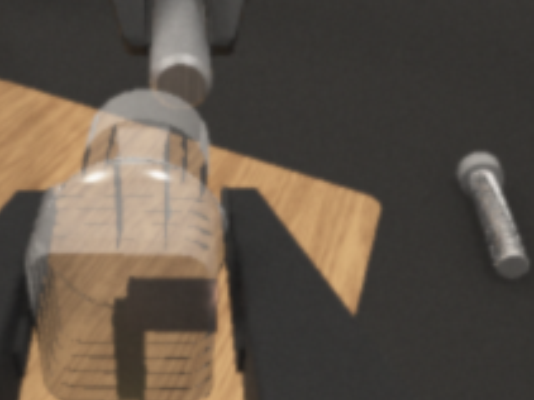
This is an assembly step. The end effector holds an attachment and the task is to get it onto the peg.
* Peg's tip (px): (181, 85)
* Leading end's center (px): (149, 142)
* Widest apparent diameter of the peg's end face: 49 px
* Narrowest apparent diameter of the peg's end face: 43 px
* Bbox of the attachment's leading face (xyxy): [89, 89, 208, 190]
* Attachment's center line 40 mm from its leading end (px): (127, 310)
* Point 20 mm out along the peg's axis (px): (182, 141)
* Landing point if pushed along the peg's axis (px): (151, 77)
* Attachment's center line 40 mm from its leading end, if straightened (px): (143, 312)
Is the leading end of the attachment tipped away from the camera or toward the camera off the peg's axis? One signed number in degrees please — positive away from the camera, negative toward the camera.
1
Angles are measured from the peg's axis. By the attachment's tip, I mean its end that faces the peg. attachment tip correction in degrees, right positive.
-3
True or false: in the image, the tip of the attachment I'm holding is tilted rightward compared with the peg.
True
